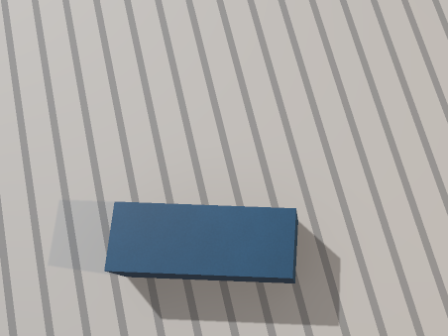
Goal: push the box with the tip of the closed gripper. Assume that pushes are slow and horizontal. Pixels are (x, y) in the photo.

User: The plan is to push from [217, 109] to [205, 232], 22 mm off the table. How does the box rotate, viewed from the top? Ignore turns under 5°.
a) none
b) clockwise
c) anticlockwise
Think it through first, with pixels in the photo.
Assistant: In the photo, it goes mostly down.
The center of mass is at [208, 244]. Projected to the push's height, it's at [204, 241].
The push's line passes through the center of mass.
Pushing down, through the center of mass, slides it with almost no turn.
Answer: a
